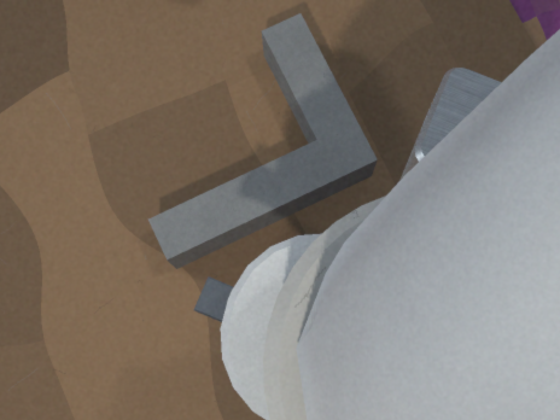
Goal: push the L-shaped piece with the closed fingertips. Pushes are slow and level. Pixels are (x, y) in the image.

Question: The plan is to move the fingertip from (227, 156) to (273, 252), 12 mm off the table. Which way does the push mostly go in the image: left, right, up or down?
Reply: down

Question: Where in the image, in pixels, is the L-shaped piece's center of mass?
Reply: (280, 156)

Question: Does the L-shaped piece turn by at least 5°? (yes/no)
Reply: yes
